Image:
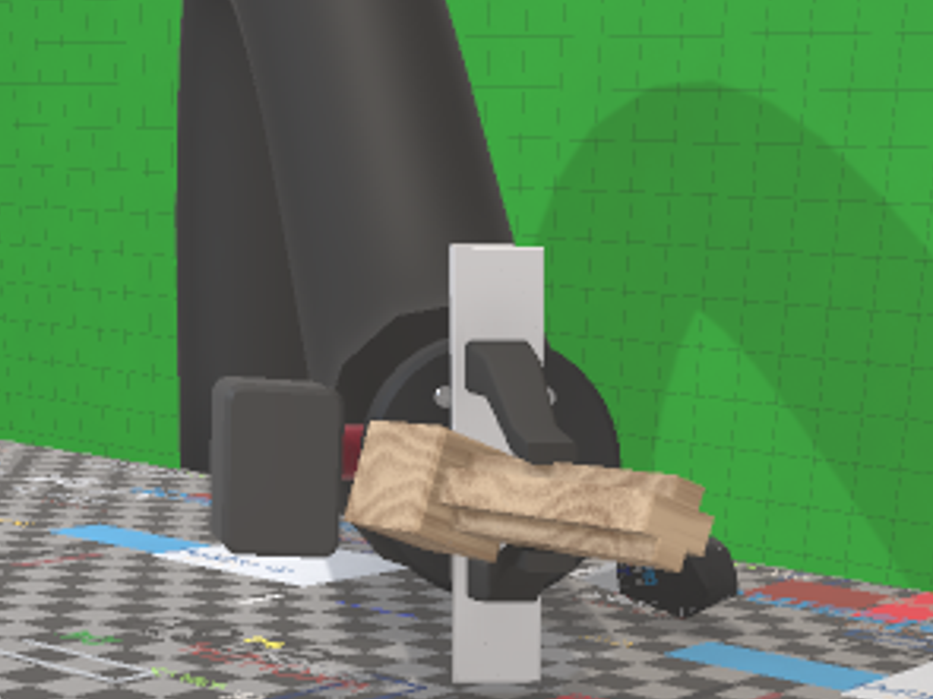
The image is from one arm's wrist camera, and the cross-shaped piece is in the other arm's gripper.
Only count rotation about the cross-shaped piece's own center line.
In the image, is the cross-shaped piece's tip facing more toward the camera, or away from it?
Toward

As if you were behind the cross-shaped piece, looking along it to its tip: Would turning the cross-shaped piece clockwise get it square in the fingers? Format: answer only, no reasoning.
Yes

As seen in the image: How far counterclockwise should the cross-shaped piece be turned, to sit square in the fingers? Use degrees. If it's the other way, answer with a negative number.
20

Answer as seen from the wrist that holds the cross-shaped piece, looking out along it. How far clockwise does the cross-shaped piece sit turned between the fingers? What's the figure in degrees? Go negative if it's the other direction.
-20

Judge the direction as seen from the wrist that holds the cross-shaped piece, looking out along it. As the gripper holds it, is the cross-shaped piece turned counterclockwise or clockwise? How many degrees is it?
Counterclockwise, 20°
